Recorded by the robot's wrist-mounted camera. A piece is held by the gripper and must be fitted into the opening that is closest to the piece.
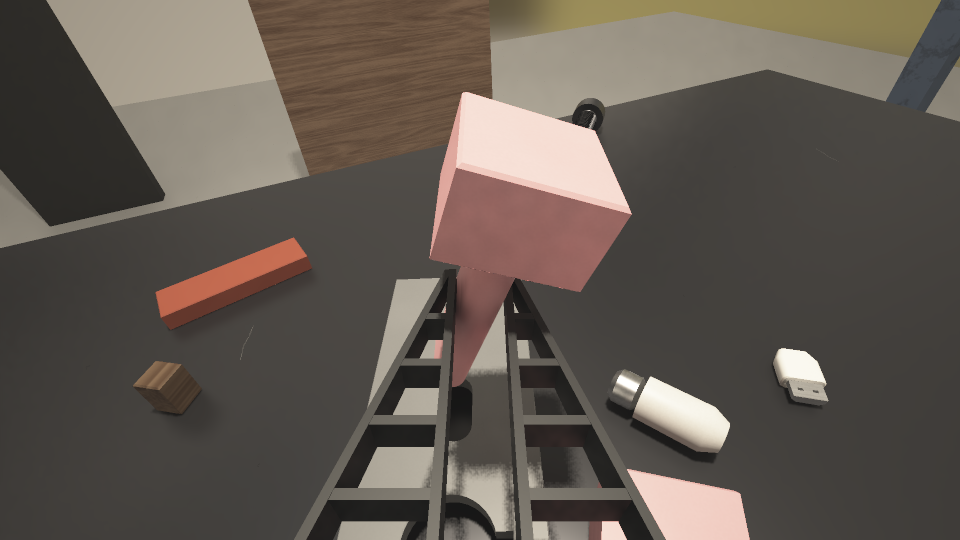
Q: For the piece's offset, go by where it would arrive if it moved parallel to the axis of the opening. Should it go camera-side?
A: Yes.
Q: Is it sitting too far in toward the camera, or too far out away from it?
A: Too far out away from it
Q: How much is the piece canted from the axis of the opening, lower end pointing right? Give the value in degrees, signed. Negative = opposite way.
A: -19
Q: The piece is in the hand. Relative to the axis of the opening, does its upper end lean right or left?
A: right
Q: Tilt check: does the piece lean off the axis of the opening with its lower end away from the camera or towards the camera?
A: away
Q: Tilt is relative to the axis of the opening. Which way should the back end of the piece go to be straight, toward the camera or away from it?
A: Away from the camera, by 7°.
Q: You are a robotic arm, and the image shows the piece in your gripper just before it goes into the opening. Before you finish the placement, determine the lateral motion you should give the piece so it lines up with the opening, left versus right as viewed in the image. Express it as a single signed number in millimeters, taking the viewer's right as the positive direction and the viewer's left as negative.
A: -1.6 mm
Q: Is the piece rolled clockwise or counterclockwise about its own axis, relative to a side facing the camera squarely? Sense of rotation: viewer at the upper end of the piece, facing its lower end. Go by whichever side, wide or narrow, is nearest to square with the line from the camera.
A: counterclockwise
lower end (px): [450, 353]
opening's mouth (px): [455, 407]
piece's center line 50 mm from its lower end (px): [488, 264]
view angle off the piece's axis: 37°
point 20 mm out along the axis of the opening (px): [450, 380]
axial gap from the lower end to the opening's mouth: 33.0 mm
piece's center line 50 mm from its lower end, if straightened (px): [434, 255]
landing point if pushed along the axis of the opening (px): [458, 400]
